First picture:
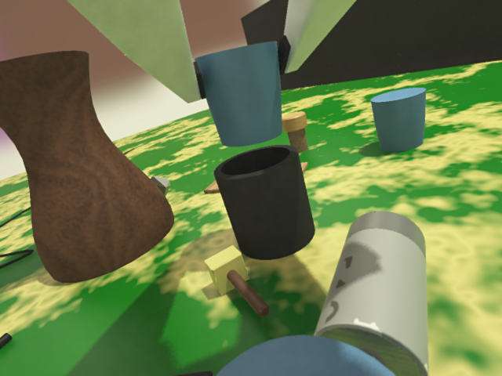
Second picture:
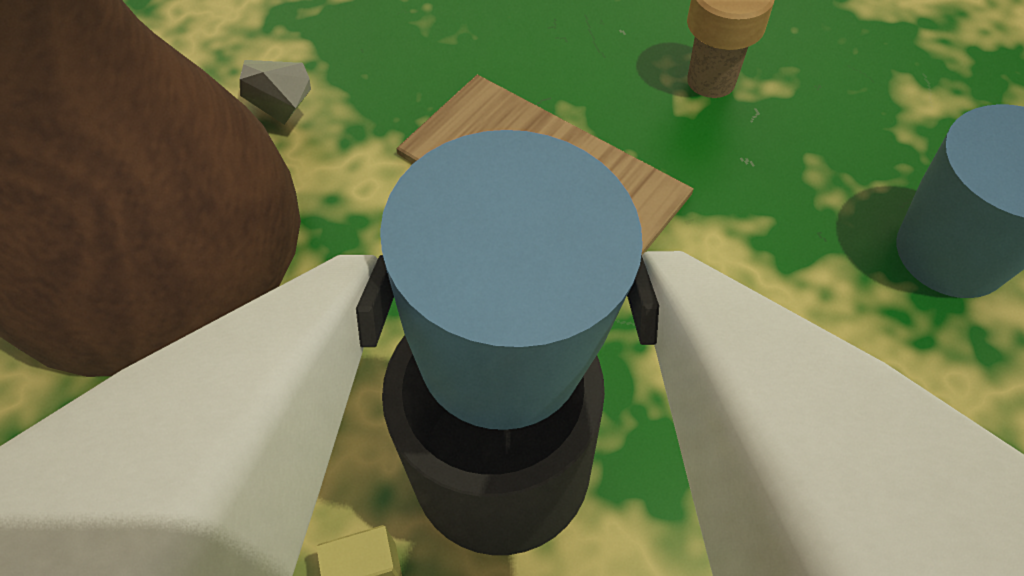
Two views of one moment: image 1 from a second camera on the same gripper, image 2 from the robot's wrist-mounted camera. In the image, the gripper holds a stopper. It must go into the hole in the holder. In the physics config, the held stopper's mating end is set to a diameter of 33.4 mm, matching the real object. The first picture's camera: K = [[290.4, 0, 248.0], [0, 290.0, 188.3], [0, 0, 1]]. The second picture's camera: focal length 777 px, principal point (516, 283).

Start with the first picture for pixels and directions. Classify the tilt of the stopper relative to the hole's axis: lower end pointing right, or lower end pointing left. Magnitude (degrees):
Left, 5°
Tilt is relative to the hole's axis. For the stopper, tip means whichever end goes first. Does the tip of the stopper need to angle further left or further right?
Further right
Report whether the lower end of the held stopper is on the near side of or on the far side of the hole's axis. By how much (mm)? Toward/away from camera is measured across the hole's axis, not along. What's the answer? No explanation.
Far side, 2.1 mm
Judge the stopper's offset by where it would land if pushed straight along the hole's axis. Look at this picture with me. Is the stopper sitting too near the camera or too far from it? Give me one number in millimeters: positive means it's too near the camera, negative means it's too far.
-2.1 mm
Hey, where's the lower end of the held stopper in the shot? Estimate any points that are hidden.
(251, 137)
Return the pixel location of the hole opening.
(254, 160)
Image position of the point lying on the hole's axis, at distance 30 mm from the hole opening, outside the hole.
(237, 97)
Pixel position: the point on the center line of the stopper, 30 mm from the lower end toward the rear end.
(238, 69)
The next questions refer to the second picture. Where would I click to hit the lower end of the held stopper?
(501, 351)
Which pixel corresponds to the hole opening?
(493, 385)
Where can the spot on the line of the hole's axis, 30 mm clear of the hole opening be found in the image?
(484, 303)
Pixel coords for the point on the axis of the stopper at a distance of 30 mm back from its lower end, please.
(509, 259)
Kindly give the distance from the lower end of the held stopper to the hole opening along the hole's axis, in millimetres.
10.6 mm
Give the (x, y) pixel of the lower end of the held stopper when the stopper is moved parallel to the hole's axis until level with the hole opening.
(503, 376)
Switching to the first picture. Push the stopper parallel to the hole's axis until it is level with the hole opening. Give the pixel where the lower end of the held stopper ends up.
(257, 157)
